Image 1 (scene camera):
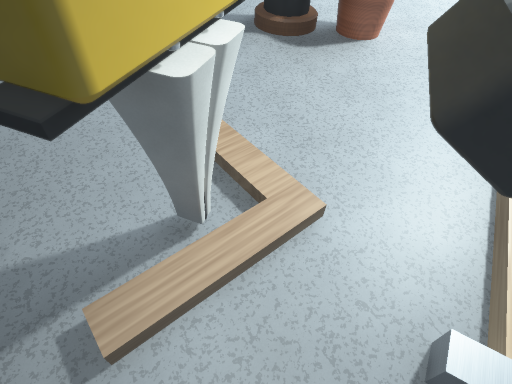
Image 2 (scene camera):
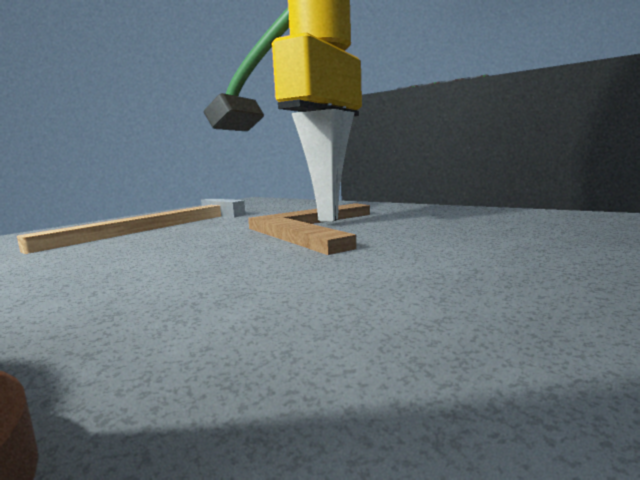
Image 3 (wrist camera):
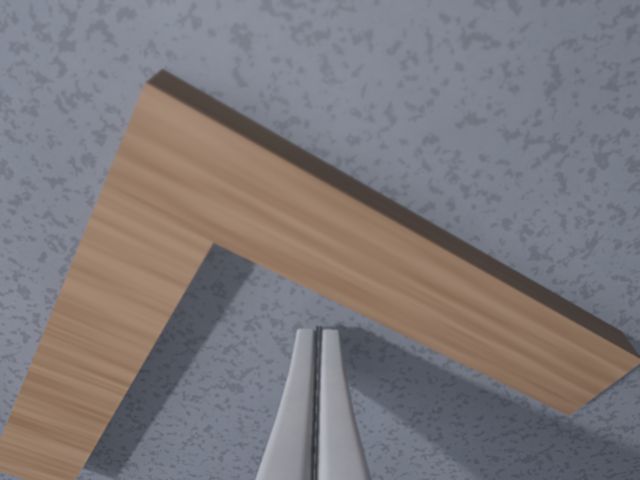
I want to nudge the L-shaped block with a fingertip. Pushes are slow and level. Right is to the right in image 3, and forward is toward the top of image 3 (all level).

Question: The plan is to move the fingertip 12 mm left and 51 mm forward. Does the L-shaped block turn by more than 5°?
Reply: Yes

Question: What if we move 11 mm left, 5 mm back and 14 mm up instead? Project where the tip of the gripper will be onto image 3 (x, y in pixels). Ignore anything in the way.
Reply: [276, 396]

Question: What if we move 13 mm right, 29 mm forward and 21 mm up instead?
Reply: [371, 323]

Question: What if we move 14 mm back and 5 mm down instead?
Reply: [318, 368]

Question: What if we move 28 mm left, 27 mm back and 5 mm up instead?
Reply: [230, 422]

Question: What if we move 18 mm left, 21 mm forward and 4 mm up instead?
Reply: [248, 301]
